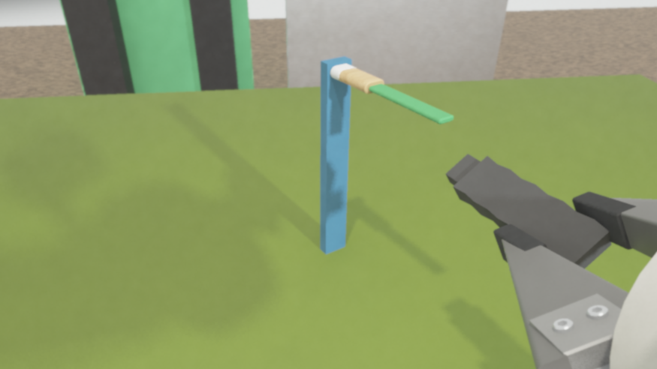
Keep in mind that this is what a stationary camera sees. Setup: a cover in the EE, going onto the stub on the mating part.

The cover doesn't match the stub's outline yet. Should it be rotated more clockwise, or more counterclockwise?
It should be rotated more clockwise.
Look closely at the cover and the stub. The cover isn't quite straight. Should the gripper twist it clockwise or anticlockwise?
clockwise
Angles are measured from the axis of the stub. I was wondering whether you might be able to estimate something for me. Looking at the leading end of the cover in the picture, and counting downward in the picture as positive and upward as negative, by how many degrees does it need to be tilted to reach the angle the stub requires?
+4°
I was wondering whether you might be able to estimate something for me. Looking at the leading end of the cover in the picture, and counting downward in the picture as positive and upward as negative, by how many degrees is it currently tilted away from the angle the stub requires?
-4°
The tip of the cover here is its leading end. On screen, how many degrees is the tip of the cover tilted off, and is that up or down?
4°, up
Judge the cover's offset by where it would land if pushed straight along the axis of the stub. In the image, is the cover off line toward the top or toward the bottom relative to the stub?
Toward the bottom
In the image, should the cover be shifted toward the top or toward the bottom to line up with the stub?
Toward the top
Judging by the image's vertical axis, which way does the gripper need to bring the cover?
Up
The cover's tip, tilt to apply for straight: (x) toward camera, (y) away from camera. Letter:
x
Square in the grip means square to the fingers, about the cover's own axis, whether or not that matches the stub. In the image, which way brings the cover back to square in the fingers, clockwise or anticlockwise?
clockwise
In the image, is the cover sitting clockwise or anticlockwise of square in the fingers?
anticlockwise
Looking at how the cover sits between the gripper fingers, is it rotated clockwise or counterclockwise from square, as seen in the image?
Counterclockwise
